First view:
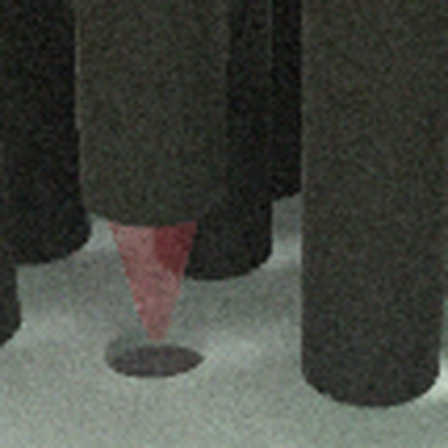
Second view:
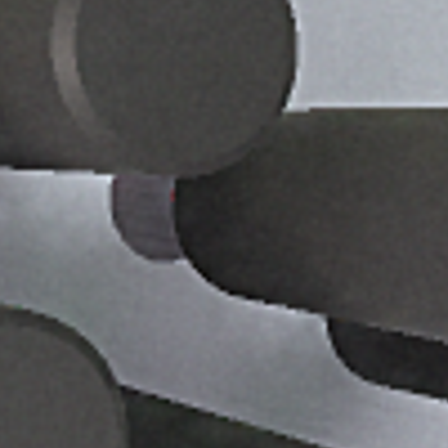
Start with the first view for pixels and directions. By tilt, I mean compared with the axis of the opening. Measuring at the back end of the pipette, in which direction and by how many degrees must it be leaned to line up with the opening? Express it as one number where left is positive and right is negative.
+2.0°
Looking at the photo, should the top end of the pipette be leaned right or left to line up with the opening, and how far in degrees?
Left, 2.0°
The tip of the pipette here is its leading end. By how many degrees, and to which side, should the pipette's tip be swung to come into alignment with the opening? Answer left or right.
2.0 degrees, right
